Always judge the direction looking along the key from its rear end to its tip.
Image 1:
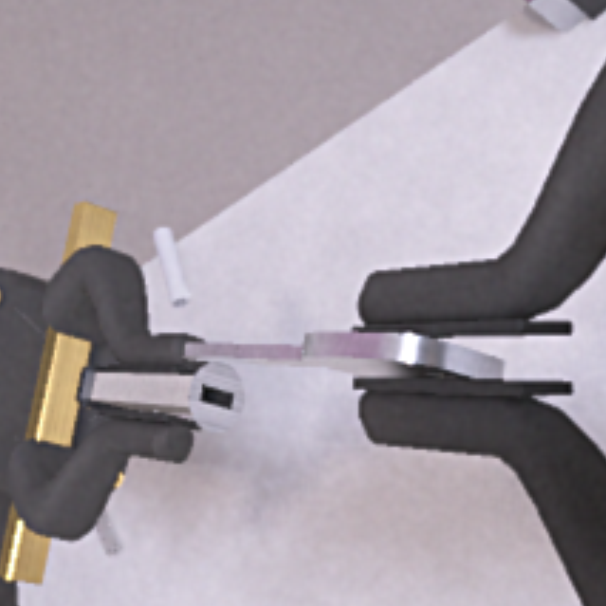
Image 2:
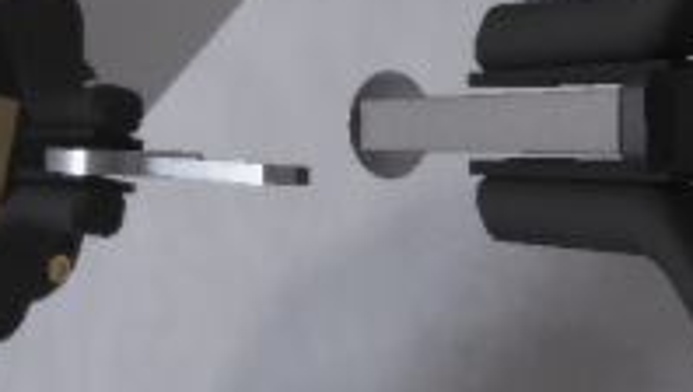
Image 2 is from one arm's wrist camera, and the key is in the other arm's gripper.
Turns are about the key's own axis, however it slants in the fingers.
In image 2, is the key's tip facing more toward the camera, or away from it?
Toward
